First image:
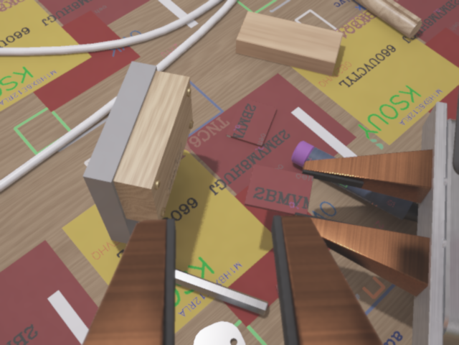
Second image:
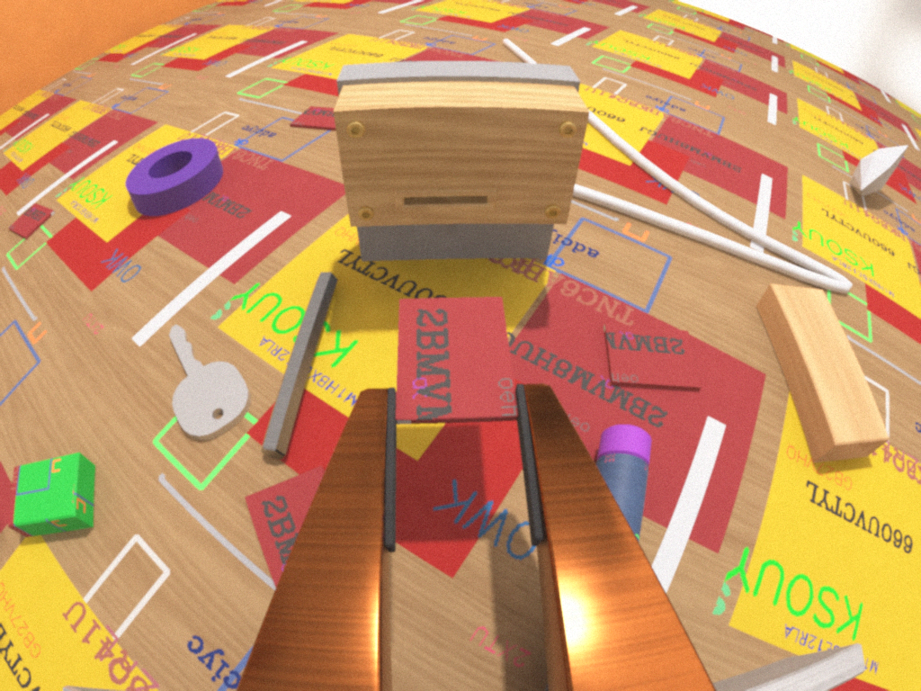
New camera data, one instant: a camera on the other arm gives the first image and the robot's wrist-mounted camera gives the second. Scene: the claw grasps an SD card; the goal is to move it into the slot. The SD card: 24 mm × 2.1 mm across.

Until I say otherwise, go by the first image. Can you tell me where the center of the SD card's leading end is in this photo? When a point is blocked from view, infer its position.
[249, 184]
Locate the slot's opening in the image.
[175, 169]
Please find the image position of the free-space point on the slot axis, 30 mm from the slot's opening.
[231, 180]
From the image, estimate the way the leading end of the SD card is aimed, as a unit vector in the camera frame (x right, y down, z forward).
[-0.98, -0.20, 0.10]
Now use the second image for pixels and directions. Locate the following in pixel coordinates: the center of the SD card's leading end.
[450, 300]
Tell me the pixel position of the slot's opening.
[445, 201]
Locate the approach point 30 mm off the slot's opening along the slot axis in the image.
[449, 272]
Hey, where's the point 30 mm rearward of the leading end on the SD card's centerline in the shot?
[456, 412]
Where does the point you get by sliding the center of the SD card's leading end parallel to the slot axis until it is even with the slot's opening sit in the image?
[445, 201]
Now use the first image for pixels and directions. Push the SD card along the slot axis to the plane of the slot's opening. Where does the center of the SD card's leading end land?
[175, 169]
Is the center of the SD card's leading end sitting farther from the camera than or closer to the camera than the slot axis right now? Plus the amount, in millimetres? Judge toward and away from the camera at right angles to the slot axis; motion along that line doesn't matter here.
Closer, 0.1 mm
